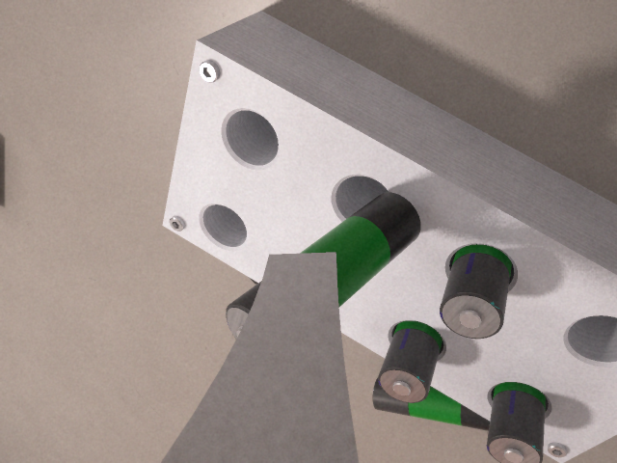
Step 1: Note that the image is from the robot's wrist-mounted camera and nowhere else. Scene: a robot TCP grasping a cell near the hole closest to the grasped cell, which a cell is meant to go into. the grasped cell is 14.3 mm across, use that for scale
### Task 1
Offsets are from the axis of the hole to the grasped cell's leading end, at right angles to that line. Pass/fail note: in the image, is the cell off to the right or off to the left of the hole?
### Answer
Off to the right
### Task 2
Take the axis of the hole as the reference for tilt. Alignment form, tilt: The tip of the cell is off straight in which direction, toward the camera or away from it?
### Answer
The tip is off straight by 8° toward the camera.
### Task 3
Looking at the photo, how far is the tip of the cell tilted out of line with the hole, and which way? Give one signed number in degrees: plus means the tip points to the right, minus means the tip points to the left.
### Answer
17°
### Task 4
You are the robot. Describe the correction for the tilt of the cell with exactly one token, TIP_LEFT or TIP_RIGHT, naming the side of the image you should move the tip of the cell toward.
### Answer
TIP_LEFT
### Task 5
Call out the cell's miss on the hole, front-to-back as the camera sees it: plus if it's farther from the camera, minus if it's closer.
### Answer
-4.1 mm
